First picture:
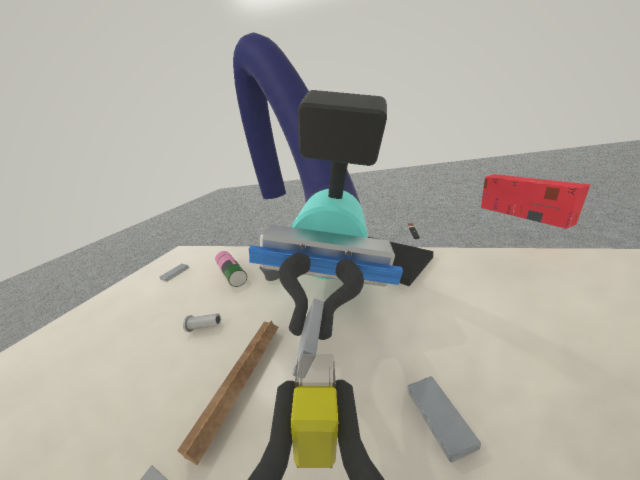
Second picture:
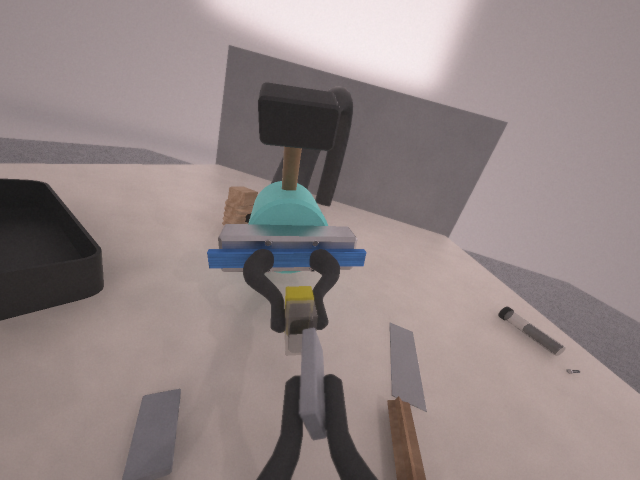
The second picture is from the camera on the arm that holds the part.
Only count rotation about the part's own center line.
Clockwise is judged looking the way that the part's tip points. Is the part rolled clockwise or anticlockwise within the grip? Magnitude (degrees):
13 deg anticlockwise

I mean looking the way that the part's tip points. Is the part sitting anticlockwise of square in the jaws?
yes
